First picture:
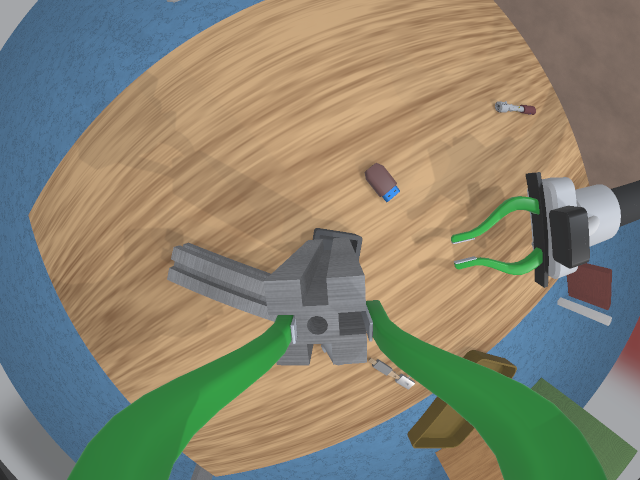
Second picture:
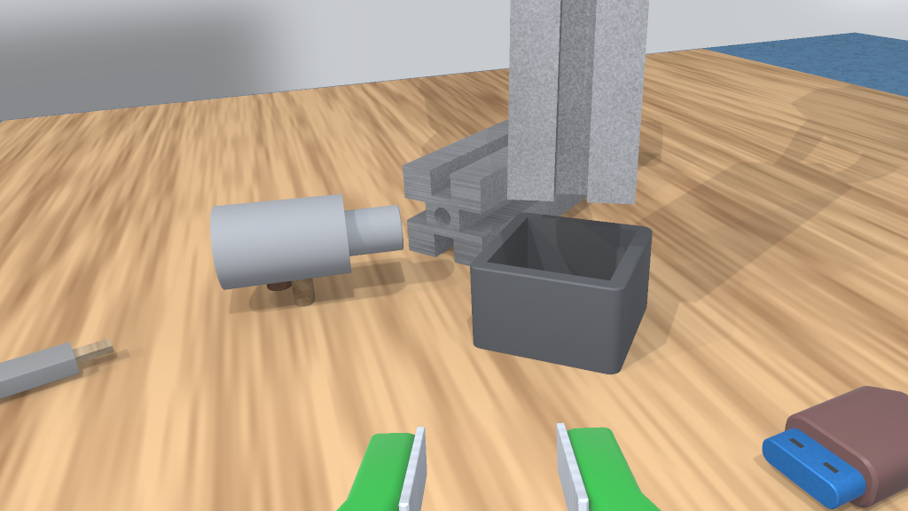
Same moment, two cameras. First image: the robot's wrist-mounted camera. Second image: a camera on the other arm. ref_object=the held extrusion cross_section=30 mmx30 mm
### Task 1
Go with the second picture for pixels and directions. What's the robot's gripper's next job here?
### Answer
Tilt the held extrusion's back end 8 deg towards the camera, pivoting on its tip. Twist it 14 deg clockwise, as seen from its back end. Shift the held extrusion 1.7 mm left and 6.3 mm towards the camera. Then slide it straight in.
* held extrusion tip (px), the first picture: (329, 258)
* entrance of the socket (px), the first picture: (335, 256)
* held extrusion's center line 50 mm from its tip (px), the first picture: (326, 275)
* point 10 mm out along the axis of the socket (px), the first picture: (337, 259)
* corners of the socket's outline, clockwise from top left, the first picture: (319, 234), (357, 240), (351, 277), (313, 272)
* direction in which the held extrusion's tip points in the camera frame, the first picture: [0.07, -0.11, 0.99]
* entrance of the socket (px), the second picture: (564, 245)
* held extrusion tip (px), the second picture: (572, 188)
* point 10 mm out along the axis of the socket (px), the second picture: (565, 209)
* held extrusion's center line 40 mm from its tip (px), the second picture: (579, 25)
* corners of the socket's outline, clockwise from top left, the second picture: (527, 217), (637, 230), (610, 280), (486, 262)
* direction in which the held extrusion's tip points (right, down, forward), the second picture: [0.00, 0.96, 0.29]
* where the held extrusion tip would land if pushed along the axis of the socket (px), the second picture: (571, 236)
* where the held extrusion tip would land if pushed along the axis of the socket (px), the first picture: (327, 255)
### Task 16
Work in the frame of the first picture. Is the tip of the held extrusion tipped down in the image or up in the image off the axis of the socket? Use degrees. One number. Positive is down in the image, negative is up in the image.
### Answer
0
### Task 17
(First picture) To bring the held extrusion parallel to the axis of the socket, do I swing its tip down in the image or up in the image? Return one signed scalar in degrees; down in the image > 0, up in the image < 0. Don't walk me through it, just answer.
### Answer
0
